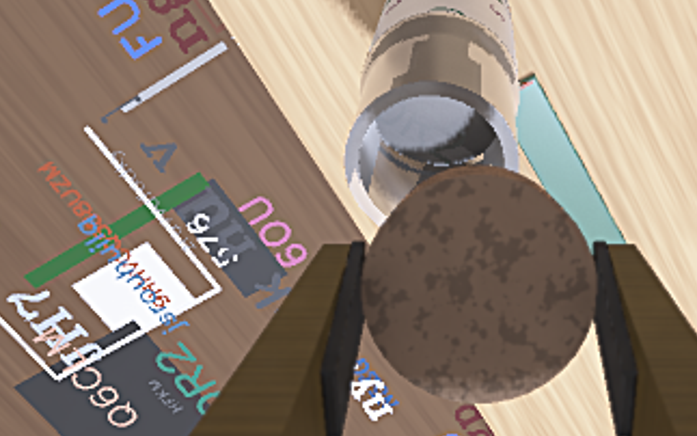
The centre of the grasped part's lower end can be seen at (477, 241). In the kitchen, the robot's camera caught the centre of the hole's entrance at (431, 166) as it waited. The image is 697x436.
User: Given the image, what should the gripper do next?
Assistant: Tilt the grasped part's tail end 15° away from the camera, pivoting on its leading end. Move the grasped part 10 mm left and 6 mm away from the camera. Then slide it straight in.
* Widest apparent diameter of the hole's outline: 146 px
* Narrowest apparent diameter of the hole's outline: 135 px
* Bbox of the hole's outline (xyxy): [359, 95, 504, 231]
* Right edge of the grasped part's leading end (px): (545, 245)
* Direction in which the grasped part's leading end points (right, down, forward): [-0.01, -0.24, 0.97]
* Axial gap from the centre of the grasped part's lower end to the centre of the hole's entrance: 48 mm
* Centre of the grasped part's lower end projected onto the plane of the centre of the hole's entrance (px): (478, 141)
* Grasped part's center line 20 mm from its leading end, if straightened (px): (477, 298)
